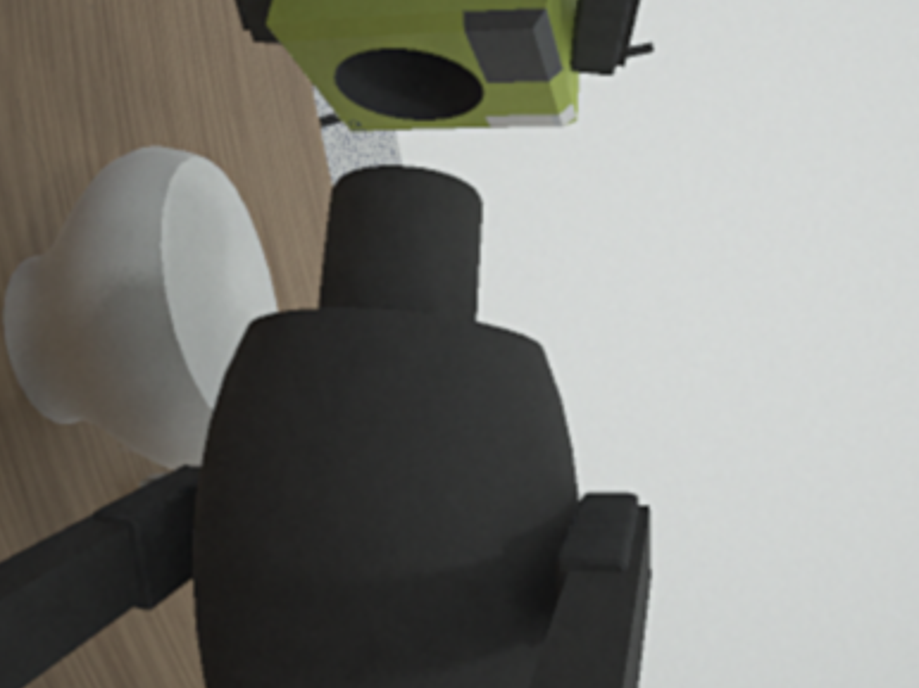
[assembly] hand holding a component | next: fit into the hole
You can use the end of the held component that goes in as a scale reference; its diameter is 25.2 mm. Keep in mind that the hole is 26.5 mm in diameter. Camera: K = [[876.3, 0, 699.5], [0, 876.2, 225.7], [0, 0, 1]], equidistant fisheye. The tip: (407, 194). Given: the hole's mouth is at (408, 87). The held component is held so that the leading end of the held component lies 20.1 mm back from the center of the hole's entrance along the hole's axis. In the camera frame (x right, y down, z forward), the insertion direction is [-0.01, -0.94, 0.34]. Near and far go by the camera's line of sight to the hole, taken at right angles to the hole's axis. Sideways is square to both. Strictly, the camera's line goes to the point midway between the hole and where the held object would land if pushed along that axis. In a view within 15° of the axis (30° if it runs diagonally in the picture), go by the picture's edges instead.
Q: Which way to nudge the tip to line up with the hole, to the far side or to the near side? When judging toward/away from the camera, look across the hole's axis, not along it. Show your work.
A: Tip at (407, 194), hole at (408, 87)
Gap along the axis ≈ 20.1 mm
Pushed straight in, it lands at (422, 84)
Its miss has a component of 4.9 px to the near side
Scale that way ≈ 2.72 px/mm
Offset = 4.9 / 2.72 = 1.8 mm
So: far side
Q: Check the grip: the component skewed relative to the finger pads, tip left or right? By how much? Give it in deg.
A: left, 1°
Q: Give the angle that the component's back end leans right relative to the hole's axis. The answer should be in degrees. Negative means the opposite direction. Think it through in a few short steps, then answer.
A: Tip at (407, 194)
50 mm back along its center line: (388, 511)
If it were straight, that would be at (382, 511)
The difference has a component of 6.0 px right
At about 6.67 px/mm, that's 6.0 / 6.67 = 0.9 mm
Its back end leans asin(0.9 / 50) = 1° that way, so its tip points left
So: 1
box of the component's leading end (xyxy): [335, 164, 480, 219]
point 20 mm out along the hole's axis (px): (393, 195)
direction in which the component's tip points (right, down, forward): [-0.02, -0.94, 0.34]
